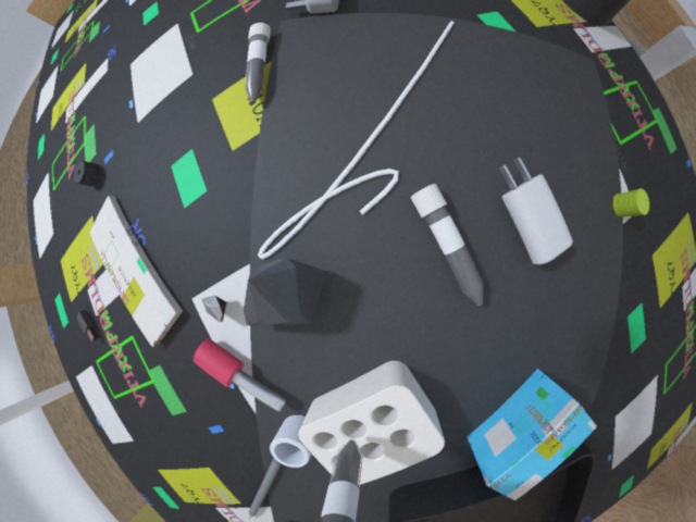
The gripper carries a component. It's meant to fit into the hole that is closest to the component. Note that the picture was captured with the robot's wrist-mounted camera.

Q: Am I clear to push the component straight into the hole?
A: Yes. It's lined up and straight, so slide it straight in.
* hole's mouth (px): [354, 430]
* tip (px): [352, 441]
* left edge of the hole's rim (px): [341, 428]
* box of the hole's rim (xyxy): [341, 421, 366, 439]
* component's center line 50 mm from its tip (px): [339, 511]
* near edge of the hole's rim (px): [355, 421]
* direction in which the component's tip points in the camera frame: [0.11, -0.04, 0.99]
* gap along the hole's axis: 10 mm
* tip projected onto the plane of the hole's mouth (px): [354, 431]
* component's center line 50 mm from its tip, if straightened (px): [339, 512]
